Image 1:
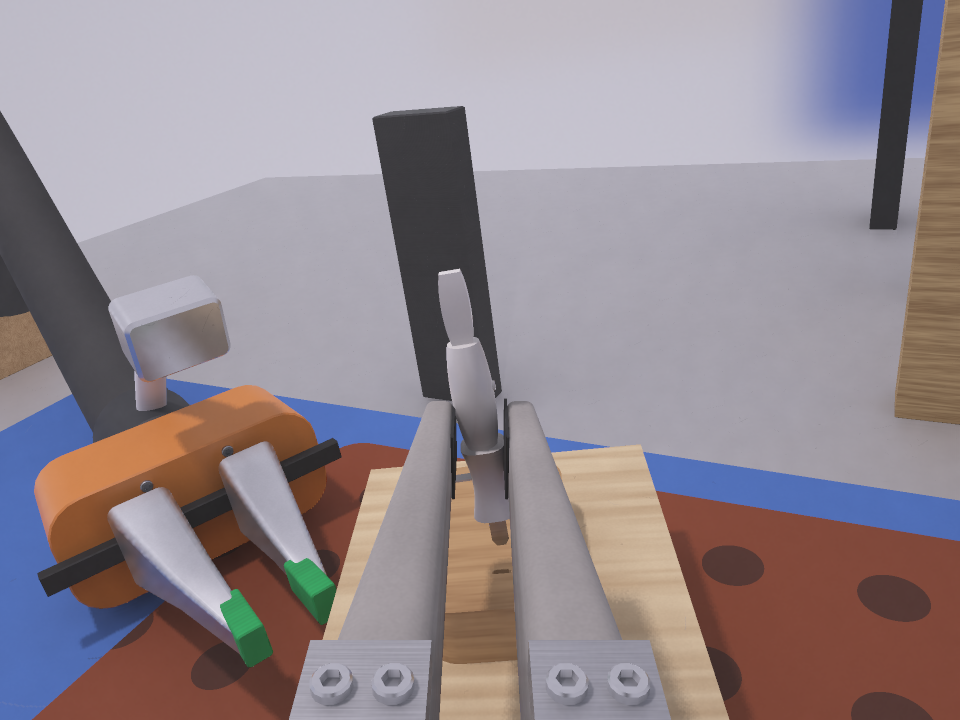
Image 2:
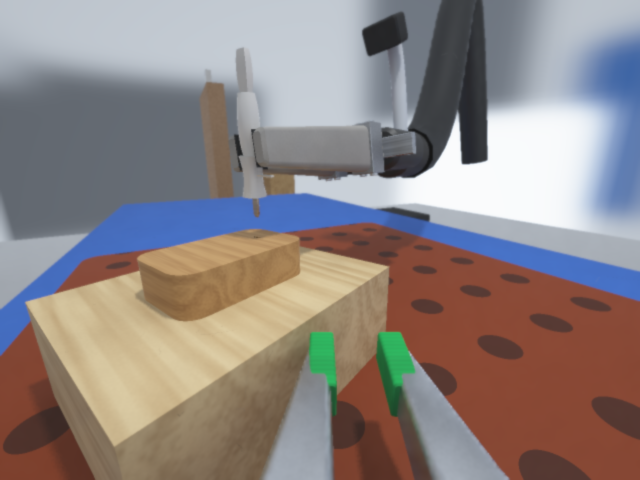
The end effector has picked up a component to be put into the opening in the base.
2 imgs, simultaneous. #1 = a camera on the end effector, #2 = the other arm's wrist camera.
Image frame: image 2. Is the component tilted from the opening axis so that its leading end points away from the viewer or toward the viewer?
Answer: away
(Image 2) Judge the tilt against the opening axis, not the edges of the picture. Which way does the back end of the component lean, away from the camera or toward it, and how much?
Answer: Toward the camera, 4 degrees.
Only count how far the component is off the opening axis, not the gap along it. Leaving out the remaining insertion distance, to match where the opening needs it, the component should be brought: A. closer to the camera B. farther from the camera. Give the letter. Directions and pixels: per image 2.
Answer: A
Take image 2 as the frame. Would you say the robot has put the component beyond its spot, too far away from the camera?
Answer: Yes
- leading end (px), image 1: (501, 544)
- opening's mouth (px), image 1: (501, 571)
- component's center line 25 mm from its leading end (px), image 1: (486, 464)
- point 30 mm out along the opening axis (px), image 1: (488, 482)
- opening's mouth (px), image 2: (257, 237)
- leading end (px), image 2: (256, 217)
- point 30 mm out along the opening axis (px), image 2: (253, 180)
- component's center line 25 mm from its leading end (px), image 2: (252, 168)
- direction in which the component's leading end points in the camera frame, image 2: [0.01, 0.94, 0.33]
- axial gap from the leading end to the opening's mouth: 10.6 mm
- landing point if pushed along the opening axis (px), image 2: (258, 236)
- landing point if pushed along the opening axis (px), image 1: (506, 574)
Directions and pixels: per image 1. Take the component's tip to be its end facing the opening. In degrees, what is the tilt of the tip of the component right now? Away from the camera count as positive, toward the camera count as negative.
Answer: -3°
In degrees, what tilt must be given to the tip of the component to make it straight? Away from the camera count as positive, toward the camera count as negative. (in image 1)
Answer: +3°
